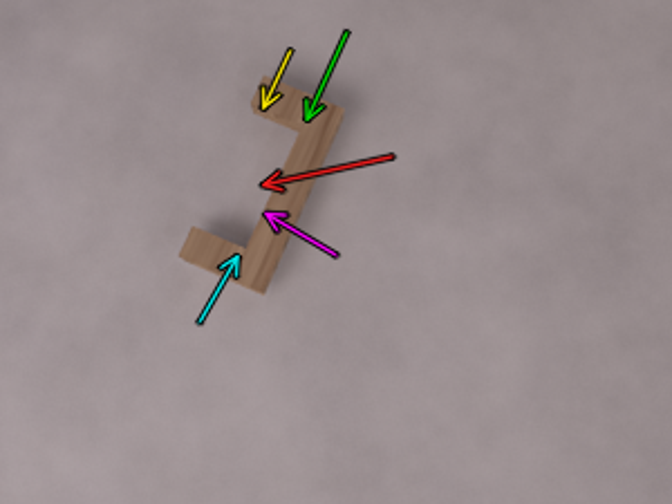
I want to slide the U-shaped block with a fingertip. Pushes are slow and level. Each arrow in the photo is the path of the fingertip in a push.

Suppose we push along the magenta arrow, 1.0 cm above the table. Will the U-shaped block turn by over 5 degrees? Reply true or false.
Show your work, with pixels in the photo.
The push goes from (336, 255) to (266, 213).
In the photo, it goes mostly left.
The center of mass is at (275, 189).
The push's line passes below the center of mass.
Pushing left, below the center of mass, turns it clockwise.
Answer: true
